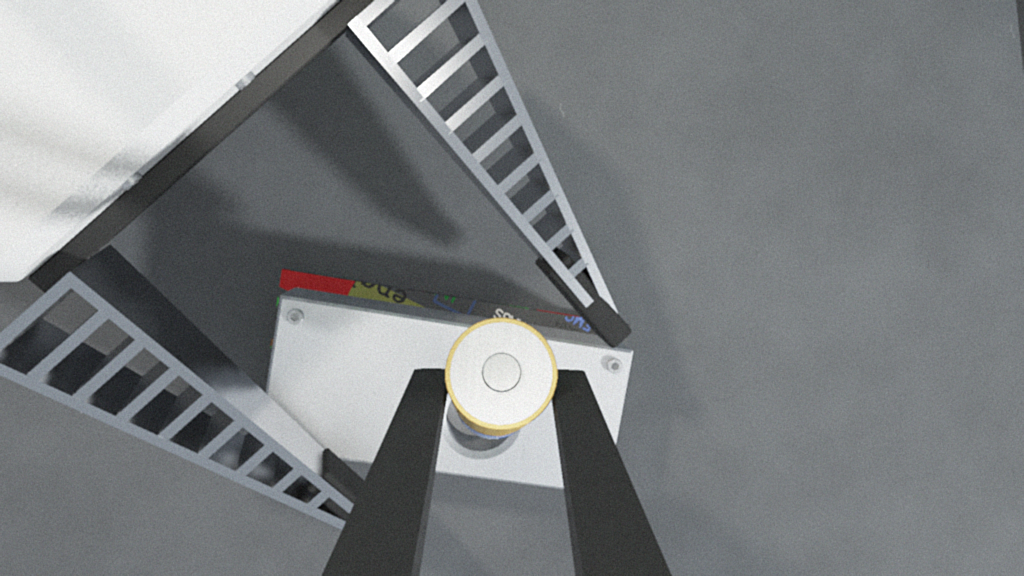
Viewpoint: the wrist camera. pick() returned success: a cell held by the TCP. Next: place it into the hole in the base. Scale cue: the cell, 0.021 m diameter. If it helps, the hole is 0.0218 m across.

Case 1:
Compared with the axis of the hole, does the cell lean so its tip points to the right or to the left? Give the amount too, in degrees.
3° right
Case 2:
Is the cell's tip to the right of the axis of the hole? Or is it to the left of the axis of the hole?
right
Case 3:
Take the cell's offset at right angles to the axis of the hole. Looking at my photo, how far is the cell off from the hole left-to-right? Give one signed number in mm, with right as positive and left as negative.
+2 mm
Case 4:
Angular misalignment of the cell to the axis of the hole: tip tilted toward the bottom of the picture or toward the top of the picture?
down
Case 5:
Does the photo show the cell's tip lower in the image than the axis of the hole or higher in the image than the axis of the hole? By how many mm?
12 mm higher
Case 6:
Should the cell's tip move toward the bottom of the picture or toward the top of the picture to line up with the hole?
down
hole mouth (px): [481, 419]
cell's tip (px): [493, 400]
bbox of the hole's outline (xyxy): [446, 384, 516, 453]
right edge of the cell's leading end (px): [531, 399]
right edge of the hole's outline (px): [516, 418]
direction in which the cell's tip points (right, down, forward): [-0.04, 0.22, 0.98]
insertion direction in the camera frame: [-0.10, -0.09, 0.99]
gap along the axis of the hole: 27 mm
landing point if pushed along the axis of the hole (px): [486, 379]
